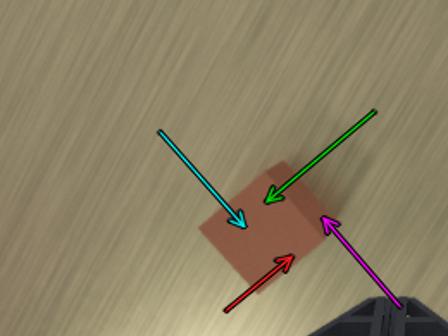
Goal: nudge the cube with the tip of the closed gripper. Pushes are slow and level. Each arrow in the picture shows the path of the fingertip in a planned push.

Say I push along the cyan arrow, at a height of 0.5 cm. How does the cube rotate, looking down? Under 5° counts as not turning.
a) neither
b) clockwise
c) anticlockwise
c
